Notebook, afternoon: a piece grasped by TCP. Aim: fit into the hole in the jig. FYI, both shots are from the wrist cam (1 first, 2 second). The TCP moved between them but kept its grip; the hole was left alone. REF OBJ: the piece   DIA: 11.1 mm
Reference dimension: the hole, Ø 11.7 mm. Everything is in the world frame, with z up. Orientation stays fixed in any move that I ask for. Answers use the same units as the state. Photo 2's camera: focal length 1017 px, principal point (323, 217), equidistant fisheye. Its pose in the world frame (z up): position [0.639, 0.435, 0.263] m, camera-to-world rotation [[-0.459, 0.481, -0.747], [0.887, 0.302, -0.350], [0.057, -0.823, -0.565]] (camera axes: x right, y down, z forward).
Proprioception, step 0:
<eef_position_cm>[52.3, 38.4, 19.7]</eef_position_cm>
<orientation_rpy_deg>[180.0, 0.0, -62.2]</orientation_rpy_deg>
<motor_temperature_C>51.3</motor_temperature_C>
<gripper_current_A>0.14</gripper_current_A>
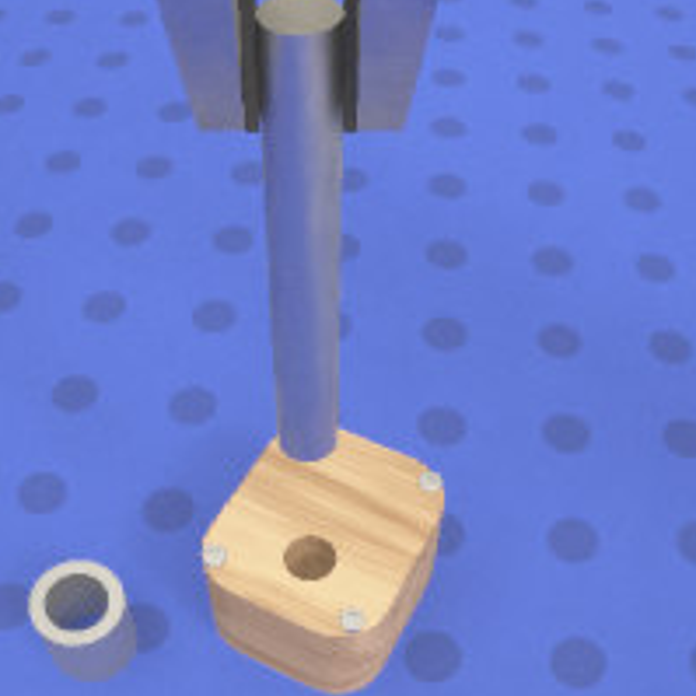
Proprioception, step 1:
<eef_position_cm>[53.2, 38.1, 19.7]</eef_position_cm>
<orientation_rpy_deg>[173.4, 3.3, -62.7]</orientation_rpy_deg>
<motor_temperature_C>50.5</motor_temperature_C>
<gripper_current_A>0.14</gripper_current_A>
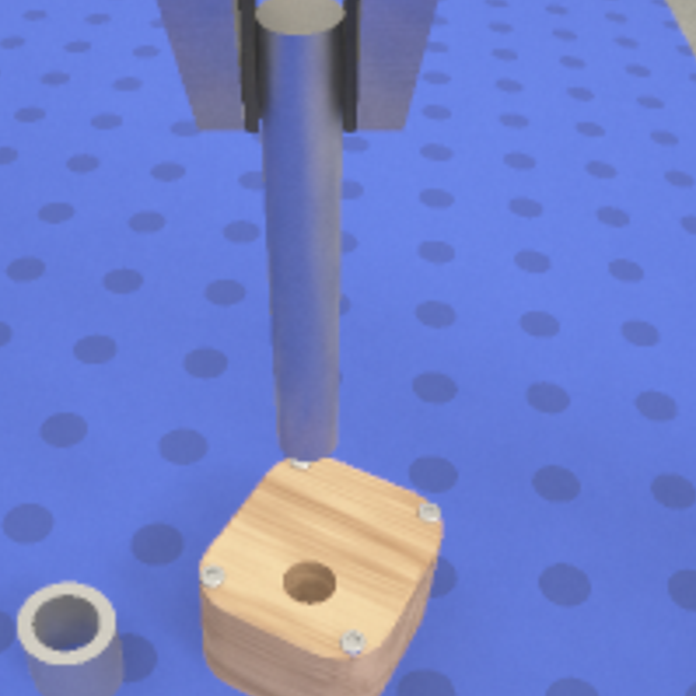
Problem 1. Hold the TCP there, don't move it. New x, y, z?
[53.2, 38.1, 19.7]

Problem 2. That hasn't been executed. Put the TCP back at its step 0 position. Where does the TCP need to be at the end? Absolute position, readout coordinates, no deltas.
[52.3, 38.4, 19.7]
